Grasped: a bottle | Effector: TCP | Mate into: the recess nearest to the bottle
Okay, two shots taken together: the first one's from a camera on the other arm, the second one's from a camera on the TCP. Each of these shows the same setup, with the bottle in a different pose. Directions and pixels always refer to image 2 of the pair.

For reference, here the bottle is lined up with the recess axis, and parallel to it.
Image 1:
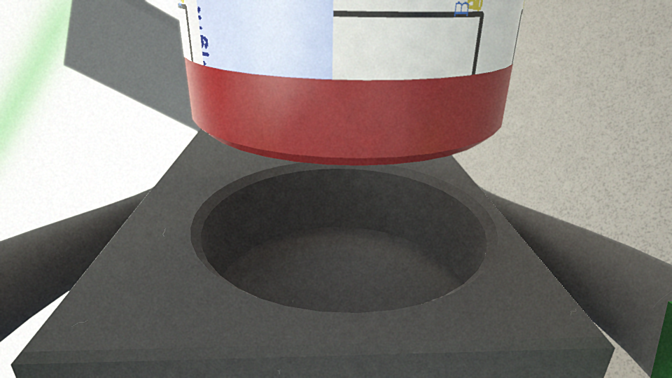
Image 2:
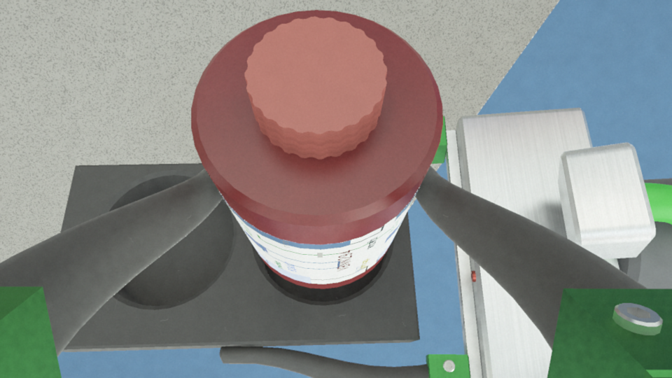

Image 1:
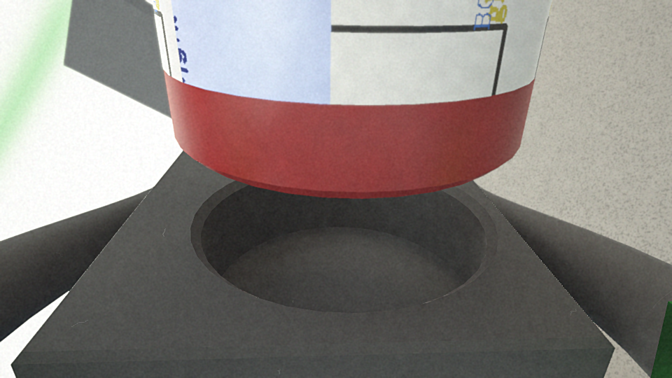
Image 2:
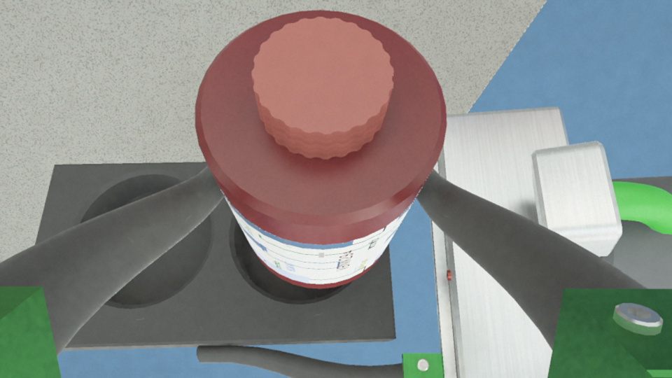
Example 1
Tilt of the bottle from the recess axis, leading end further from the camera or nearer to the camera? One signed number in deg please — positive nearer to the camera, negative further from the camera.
0

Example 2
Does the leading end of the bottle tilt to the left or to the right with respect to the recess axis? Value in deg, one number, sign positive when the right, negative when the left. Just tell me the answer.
-2
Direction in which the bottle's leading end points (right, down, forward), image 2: [-0.04, 0.38, 0.92]

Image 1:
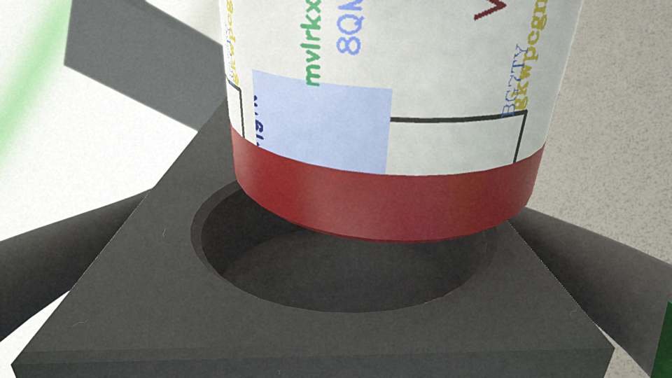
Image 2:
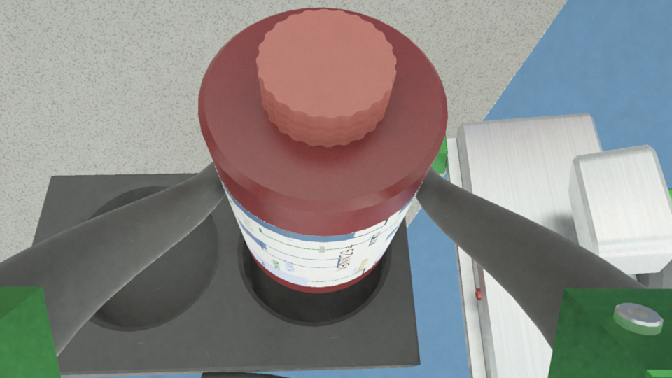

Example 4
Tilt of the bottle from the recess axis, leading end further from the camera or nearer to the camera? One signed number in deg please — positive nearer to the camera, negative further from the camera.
0

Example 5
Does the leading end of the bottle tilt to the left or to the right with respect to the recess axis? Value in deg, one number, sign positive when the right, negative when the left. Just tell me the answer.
-3
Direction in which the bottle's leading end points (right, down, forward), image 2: [-0.06, 0.43, 0.90]

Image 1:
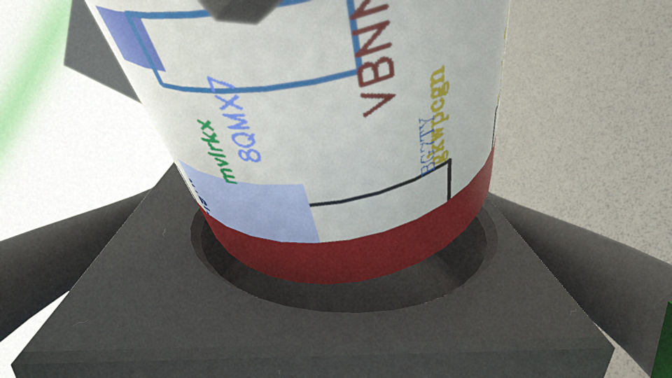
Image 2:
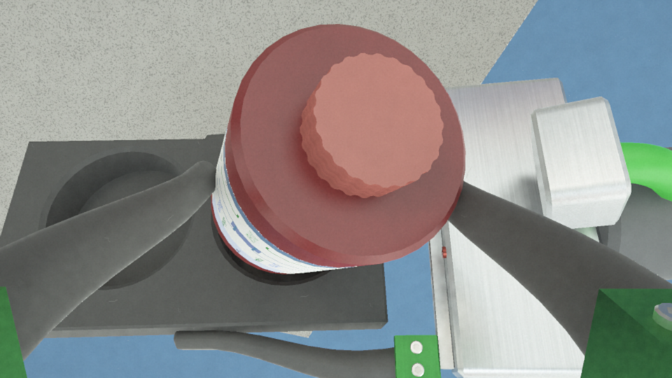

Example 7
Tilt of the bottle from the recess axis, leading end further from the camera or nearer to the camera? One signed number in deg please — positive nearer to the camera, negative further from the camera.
-16

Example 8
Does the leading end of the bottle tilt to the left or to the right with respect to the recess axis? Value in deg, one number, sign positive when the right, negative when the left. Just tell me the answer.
-14
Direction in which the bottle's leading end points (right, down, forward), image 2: [-0.32, 0.21, 0.92]
